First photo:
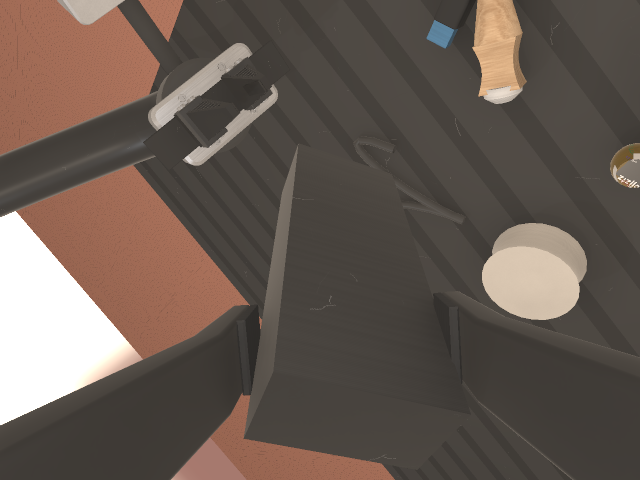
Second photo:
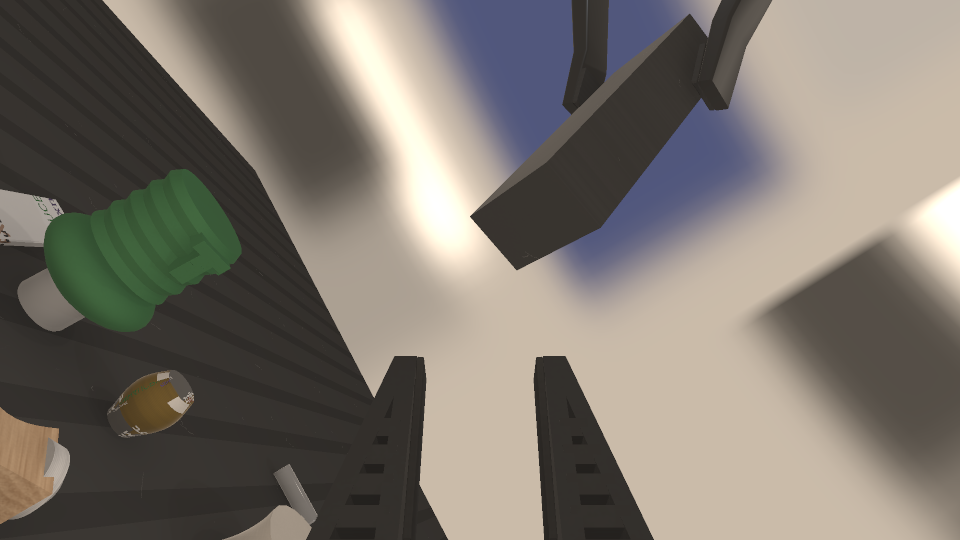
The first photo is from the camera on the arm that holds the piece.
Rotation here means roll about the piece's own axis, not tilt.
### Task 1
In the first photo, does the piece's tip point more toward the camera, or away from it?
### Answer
Away
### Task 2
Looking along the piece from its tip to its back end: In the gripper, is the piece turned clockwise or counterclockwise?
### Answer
Counterclockwise
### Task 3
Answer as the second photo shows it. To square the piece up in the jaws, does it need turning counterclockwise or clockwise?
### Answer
Clockwise
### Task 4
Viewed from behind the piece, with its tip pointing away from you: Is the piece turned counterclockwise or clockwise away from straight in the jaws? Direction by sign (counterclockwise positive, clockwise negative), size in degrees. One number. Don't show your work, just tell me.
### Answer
-24
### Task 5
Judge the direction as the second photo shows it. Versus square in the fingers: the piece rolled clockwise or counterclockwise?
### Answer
Counterclockwise
